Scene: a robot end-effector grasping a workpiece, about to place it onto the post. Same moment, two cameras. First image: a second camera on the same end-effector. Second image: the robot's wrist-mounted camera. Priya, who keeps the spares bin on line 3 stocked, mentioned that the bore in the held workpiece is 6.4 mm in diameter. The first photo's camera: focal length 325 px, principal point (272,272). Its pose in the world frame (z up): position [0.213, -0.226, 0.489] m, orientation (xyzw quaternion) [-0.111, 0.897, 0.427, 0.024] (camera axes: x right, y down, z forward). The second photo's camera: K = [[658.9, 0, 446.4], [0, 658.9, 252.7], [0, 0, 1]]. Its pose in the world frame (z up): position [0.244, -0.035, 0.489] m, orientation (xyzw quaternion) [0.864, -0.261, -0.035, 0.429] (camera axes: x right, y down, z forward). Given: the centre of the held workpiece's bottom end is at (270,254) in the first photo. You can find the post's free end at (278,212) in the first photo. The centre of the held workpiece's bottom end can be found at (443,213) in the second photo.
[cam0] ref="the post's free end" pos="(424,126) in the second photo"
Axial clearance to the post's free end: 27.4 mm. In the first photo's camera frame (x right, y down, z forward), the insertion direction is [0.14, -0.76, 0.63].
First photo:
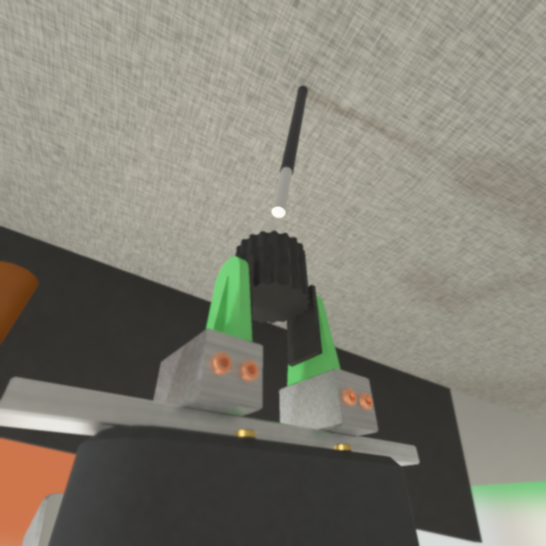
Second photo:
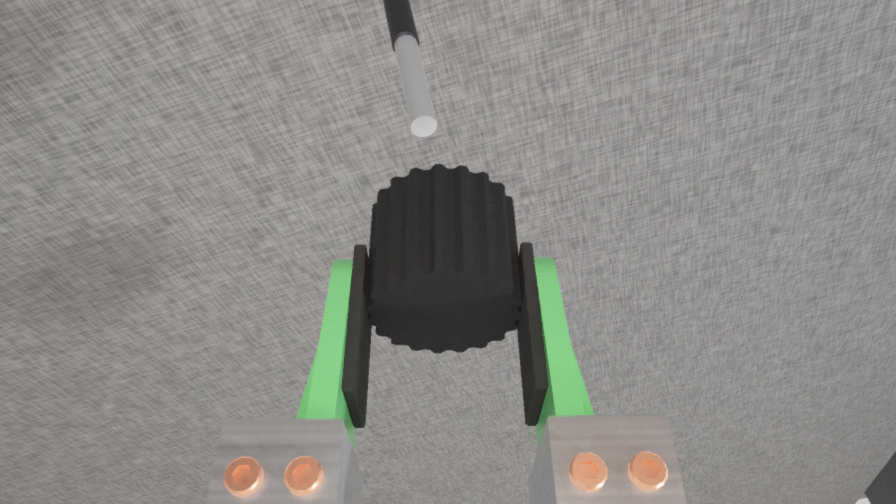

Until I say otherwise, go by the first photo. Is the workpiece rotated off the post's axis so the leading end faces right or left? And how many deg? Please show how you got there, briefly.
Leading end at (270,254)
20 mm back along its center line: (270,295)
If it were straight, that would be at (262,293)
The difference has a component of 8.4 px right
At about 2.68 px/mm, that's 8.4 / 2.68 = 3.1 mm
Its rear end leans asin(3.1 / 20) = 9° that way, so its leading end points left
So: 9 degrees left

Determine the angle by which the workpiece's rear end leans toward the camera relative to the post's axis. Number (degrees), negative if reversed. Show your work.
If it were straight, the workpiece would be seen about 48° from end-on
It's seen about 50° from end-on
Its rear end leans 50 - 48 = 2° away from the camera, so its leading end points toward the camera
So: -2

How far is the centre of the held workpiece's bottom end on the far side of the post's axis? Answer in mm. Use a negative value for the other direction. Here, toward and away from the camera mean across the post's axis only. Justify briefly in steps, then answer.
The first photo: leading end at (270,254), post at (278,212)
The second photo: leading end at (443,213), post at (424,126)
Let g be the gap along the axis, d the offset away from the first photo's camera, and s the offset to the right in the first photo
s ≈ 0.1 mm
In the first photo it looks 17.5 mm out along the axis: 0.64 g + 0.77 d = 17.5
In the second photo it looks 17.7 mm out along the axis: 0.64 g - 0.7 d + 0.3 s = 17.7
Solving: g = 27.5 mm, d = -0.1 mm
So: -0.1

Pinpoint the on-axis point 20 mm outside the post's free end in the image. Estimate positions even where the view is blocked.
(272,242)

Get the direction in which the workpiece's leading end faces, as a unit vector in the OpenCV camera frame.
[-0.01, -0.80, 0.60]

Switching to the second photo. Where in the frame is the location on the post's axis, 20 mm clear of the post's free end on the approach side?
(437,187)

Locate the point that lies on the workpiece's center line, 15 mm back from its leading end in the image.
(444,274)

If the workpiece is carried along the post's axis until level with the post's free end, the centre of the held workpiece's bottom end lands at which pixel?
(424,127)

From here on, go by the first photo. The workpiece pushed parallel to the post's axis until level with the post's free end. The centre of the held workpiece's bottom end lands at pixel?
(278,212)
